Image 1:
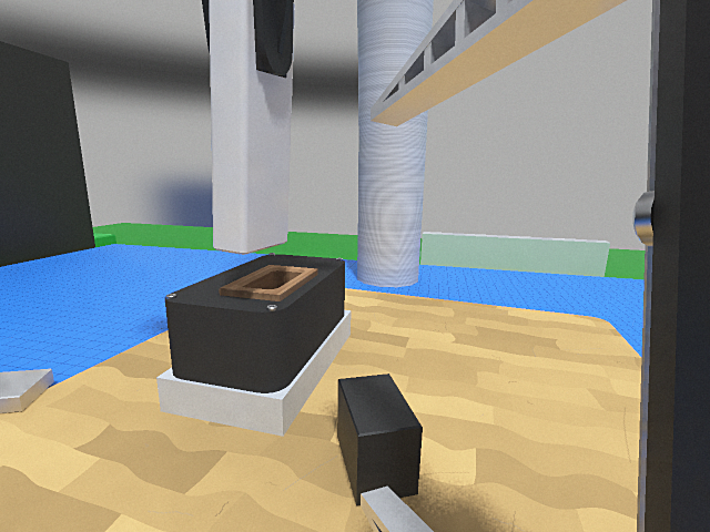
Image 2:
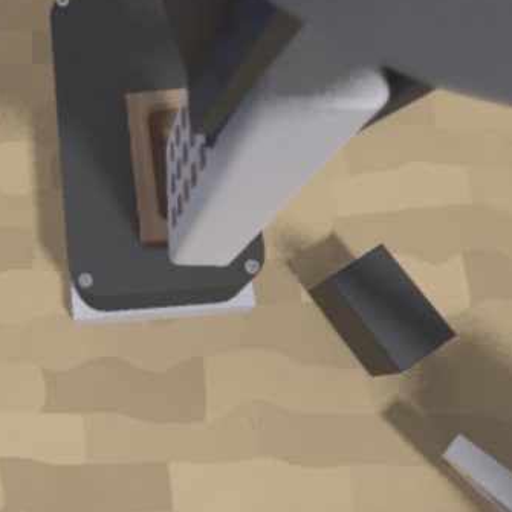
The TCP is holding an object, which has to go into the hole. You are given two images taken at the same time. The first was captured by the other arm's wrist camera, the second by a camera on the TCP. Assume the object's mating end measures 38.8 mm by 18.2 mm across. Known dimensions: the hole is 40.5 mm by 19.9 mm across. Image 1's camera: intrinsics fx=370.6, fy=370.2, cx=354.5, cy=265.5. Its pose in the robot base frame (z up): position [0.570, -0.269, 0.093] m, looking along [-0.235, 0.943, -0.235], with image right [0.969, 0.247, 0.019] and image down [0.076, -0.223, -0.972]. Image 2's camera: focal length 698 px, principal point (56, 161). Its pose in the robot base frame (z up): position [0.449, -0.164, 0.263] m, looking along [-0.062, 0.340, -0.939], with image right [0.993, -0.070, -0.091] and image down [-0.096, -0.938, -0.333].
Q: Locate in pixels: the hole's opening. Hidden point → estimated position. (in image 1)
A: (273, 277)
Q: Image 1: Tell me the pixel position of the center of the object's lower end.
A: (253, 246)
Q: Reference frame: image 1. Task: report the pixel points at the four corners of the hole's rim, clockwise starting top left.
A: (238, 285), (273, 267), (303, 270), (273, 289)
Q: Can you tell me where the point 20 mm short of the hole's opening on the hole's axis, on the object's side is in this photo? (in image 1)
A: (272, 242)
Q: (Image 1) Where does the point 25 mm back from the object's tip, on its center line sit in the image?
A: (253, 194)
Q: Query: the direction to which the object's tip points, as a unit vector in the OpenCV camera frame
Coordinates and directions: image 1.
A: [-0.08, 0.97, 0.24]
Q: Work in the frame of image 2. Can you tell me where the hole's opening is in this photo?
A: (182, 160)
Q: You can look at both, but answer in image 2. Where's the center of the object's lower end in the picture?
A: (197, 202)
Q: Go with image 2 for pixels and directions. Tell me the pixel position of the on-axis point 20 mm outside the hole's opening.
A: (187, 139)
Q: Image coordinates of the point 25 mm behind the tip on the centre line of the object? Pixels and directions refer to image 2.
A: (212, 175)
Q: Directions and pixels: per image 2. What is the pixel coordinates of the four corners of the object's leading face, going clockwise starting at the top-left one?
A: (169, 145), (221, 146), (227, 262), (172, 261)
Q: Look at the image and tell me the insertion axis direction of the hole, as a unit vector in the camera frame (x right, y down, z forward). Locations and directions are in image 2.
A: [0.09, 0.33, 0.94]
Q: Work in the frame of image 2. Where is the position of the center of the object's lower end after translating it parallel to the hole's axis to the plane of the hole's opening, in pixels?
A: (191, 220)
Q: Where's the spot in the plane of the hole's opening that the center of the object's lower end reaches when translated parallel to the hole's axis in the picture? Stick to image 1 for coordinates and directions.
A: (255, 287)
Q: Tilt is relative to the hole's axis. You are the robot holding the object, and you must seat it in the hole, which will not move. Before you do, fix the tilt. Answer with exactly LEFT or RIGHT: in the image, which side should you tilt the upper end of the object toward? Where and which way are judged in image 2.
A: LEFT
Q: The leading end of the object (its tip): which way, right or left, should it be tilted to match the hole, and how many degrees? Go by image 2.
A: Right, 3°
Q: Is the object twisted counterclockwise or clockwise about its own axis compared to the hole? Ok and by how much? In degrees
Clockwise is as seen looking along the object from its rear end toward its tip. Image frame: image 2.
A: 6° clockwise
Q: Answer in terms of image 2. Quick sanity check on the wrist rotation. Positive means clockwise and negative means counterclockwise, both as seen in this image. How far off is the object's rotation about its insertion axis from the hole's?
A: 6°
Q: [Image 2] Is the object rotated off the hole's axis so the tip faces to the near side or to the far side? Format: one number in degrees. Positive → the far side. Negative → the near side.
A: -2
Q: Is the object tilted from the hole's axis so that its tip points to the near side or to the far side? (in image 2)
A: near side
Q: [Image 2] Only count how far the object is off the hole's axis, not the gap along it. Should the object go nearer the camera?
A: No
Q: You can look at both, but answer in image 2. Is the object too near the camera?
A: Yes
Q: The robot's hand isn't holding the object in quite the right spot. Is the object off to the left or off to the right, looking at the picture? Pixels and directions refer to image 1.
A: It's off to the left.
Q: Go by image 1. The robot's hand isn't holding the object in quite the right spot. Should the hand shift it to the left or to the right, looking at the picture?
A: It should shift it to the right.
